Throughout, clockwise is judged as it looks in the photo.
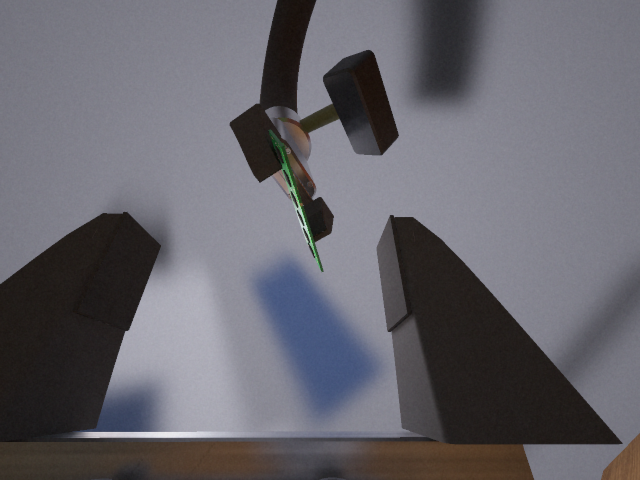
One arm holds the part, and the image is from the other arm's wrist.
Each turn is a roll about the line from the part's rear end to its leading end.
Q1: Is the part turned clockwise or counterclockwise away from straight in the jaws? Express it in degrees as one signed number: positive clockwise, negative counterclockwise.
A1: 17

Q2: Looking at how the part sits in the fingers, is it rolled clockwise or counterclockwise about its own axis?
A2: Clockwise
